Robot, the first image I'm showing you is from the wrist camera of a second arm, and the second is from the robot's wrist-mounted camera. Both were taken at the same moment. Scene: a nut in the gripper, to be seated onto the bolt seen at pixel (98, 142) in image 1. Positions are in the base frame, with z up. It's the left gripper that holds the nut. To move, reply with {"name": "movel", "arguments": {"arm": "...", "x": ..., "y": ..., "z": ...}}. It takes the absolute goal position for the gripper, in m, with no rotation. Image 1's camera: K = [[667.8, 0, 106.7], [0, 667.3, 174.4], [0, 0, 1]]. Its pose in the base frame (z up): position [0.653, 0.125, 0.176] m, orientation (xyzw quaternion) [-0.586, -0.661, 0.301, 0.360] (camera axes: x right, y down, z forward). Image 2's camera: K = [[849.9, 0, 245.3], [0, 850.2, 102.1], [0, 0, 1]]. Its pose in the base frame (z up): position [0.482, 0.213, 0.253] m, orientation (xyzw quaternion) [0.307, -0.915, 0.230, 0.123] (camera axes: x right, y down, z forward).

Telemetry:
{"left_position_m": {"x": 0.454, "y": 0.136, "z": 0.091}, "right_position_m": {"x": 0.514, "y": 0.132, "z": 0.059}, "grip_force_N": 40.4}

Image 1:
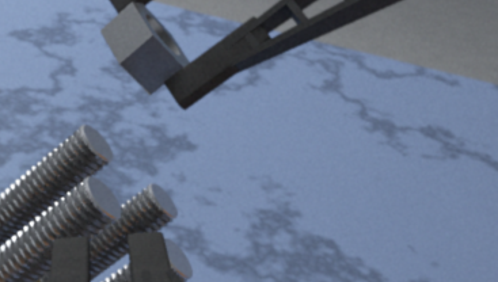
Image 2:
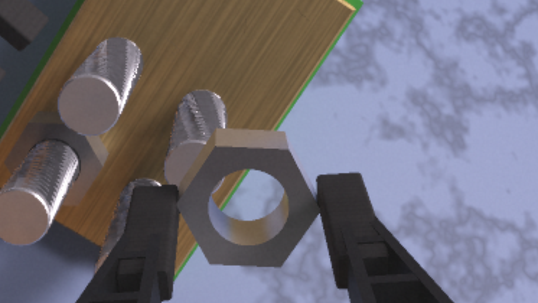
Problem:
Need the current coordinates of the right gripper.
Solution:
{"x": 0.514, "y": 0.132, "z": 0.059}
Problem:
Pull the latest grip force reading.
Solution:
40.4 N
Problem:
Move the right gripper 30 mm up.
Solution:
{"name": "movel", "arguments": {"arm": "right", "x": 0.514, "y": 0.132, "z": 0.089}}
